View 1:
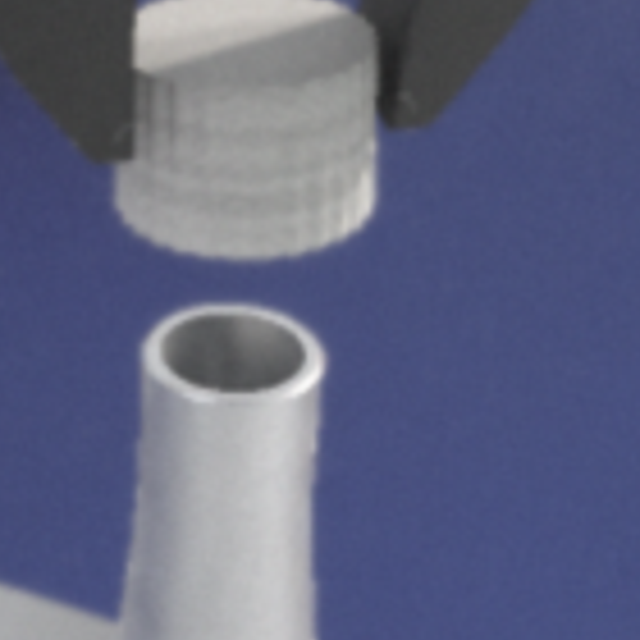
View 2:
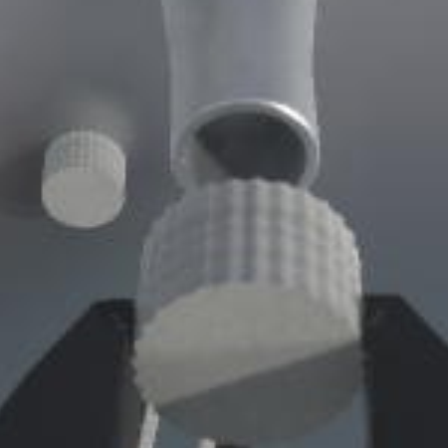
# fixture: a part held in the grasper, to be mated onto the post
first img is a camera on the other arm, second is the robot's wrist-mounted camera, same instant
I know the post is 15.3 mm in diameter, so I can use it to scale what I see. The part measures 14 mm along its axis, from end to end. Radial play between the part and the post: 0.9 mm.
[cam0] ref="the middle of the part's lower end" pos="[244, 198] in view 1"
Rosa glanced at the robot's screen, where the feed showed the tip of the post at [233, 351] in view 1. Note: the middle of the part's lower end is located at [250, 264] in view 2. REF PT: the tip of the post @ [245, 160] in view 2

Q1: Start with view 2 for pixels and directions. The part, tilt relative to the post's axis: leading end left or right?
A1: Right

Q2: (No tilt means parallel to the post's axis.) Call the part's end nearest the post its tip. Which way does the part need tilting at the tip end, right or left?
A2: Left

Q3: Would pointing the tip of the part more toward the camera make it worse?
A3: No

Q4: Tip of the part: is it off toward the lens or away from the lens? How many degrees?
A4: Away from the lens, 2.8°
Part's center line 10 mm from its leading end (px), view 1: [244, 84]
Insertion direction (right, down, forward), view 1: [-0.04, 0.85, 0.52]
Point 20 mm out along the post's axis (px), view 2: [251, 297]
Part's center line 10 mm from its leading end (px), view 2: [249, 336]
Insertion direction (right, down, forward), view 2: [-0.06, -0.70, 0.71]
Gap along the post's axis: 15 mm
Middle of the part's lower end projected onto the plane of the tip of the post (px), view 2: [246, 163]
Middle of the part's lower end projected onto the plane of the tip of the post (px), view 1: [234, 353]
